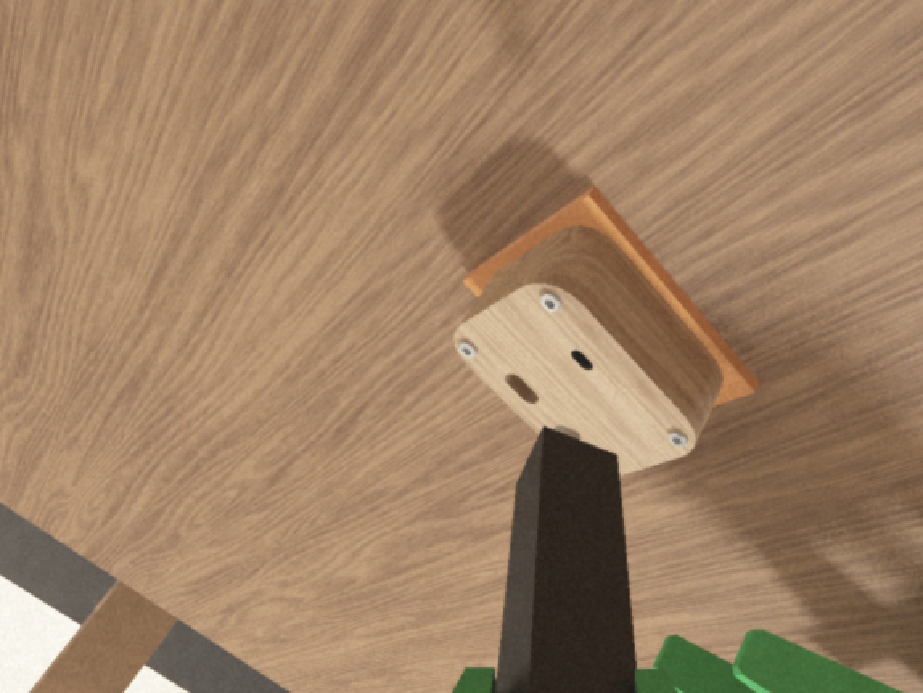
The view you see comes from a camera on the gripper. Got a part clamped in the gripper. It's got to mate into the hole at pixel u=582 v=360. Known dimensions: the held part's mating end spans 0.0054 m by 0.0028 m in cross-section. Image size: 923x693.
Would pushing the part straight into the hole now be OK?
No. Tilt the part's back end 12.1 degrees to the left and 32.0 degrees away from the viewer, pivoting on its tip. Roll it 24.9 degrees clockwise, as seen from its back end. Shift the part 4.6 mm to the left and 16.4 mm away from the viewer. Then guide it straight in.
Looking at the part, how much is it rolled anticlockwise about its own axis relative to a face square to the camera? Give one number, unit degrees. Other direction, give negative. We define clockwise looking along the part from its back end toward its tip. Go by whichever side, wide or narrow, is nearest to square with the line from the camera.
-23.2
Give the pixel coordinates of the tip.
[566, 434]
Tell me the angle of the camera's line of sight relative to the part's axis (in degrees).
26.7 degrees
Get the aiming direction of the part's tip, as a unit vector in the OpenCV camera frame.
[0.01, -0.57, 0.82]
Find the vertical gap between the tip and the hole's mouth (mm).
29.6 mm
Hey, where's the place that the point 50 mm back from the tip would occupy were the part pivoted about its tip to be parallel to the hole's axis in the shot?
[437, 664]
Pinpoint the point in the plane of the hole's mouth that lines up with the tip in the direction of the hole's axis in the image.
[627, 325]
